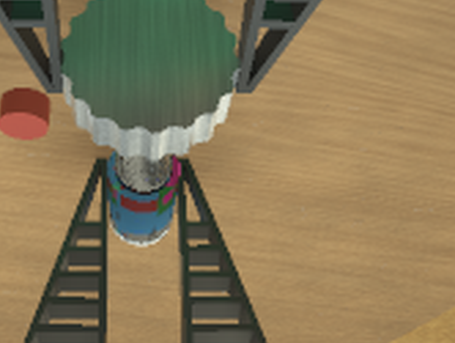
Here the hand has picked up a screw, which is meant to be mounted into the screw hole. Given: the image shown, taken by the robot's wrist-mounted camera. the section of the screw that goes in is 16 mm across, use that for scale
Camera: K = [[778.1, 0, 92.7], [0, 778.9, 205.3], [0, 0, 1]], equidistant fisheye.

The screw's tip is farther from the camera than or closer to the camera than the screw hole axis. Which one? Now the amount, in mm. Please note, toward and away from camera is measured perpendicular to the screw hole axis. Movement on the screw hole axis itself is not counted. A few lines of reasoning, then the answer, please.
Tip at (143, 165), screw hole at (143, 168)
Gap along the axis ≈ 7.9 mm
Pushed straight in, it lands at (143, 178)
Its miss has a component of 10.3 px closer to the camera
Scale that way ≈ 3.13 px/mm
Offset = 10.3 / 3.13 = 3.3 mm
Final answer: Closer, 3.3 mm

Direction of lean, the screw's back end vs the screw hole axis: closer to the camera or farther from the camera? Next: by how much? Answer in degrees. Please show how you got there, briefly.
If it were straight, the screw would be seen about 27° from end-on
It's seen about 25° from end-on
Its back end leans 27 - 25 = 2° closer to the camera, so its tip points farther from the camera
Final answer: Closer, 2 degrees
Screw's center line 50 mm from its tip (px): (149, 70)
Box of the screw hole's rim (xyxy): [114, 142, 172, 194]
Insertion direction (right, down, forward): [0.04, 0.41, 0.91]
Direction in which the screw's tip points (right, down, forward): [0.03, 0.37, 0.93]
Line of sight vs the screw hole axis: 27 degrees
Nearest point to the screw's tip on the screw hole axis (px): (144, 155)
